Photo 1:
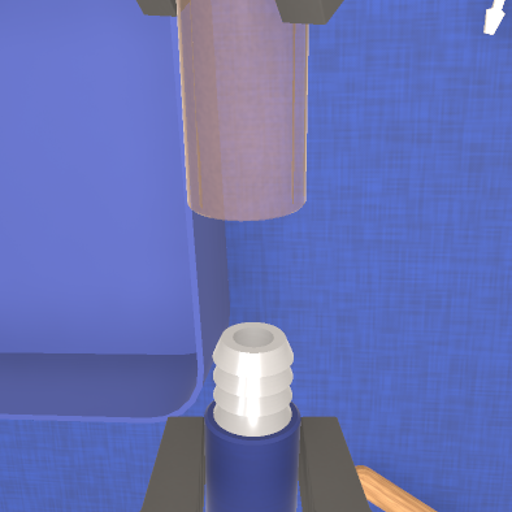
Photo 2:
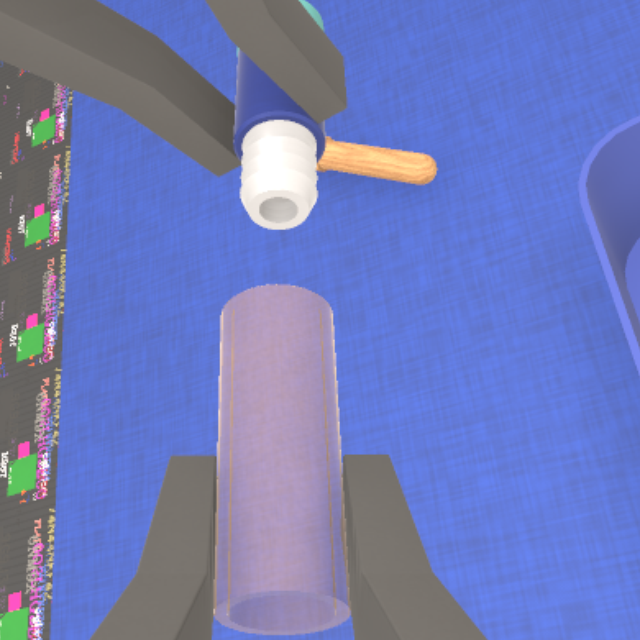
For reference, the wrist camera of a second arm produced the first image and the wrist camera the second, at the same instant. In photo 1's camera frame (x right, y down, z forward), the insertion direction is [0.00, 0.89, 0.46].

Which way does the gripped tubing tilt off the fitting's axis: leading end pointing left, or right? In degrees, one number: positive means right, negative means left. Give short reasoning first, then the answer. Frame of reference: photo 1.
Leading end at (246, 201)
20 mm back along its center line: (244, 72)
If it were straight, that would be at (247, 72)
The difference has a component of 3.4 px left
At about 6.75 px/mm, that's 3.4 / 6.75 = 0.5 mm
Its tail end leans asin(0.5 / 20) = 1° that way, so its leading end points right
Answer: 1

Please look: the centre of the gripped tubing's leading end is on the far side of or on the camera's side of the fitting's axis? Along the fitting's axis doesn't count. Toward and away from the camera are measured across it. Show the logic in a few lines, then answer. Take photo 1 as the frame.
Photo 1: leading end at (246, 201), fitting at (253, 337)
Photo 2: leading end at (276, 316), fitting at (278, 210)
Let g be the gap along the axis, d the offset away from photo 1's camera, and s the offset to the right in photo 1
s ≈ -1.4 mm
In photo 1 it looks 21.6 mm out along the axis: 0.87 g + 0.49 d = 21.6
In photo 2 it looks 0.0 mm across the axis (right is positive): 0.6 d - 0.8 s = 0.0
Solving: g = 25.9 mm, d = -1.9 mm
Answer: camera's side

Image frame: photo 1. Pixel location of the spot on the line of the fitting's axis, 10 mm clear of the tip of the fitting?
(254, 286)

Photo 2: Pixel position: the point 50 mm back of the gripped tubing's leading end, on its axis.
(282, 613)

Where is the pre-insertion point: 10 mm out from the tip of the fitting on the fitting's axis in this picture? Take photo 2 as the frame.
(277, 252)

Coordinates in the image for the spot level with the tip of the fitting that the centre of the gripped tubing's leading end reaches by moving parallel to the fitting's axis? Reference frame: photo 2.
(278, 201)

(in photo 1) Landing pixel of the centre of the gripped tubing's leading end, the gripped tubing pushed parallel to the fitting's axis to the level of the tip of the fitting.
(245, 342)
